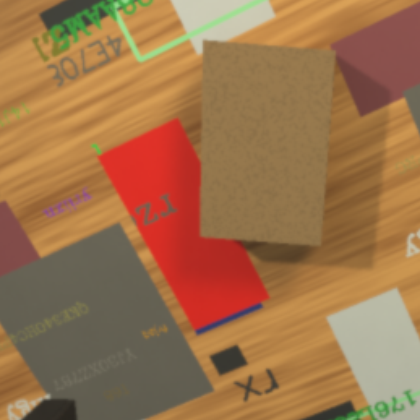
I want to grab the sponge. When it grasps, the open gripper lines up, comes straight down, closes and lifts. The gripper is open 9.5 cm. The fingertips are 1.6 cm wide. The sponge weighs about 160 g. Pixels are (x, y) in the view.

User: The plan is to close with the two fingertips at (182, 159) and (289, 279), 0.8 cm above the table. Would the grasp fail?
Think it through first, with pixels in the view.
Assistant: Way in: clear.
The fingers overlap it by 2.1 cm from their tips.
They meet a corner or a slope.
That's too steep for friction to hold.
Answer: Yes
